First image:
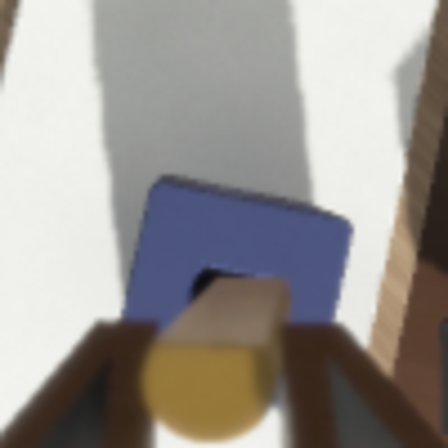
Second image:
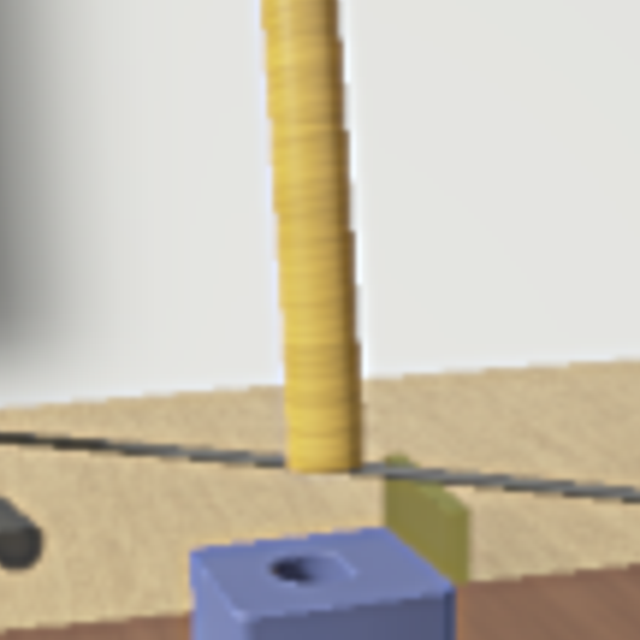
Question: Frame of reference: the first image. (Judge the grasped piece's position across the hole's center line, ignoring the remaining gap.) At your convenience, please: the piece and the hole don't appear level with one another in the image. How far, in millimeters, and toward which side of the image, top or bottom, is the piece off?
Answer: Toward the top, 0.8 mm
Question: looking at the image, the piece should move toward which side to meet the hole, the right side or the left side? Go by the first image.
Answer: the left side
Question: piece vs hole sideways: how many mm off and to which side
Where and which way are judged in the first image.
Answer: 1.6 mm, right
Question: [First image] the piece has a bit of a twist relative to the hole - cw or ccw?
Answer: ccw
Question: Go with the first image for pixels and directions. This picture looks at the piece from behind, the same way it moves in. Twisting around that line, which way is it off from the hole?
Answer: Counterclockwise.
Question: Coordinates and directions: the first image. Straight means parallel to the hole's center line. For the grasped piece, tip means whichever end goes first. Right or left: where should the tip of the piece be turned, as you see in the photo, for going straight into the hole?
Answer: left
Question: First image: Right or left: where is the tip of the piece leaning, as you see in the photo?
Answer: right
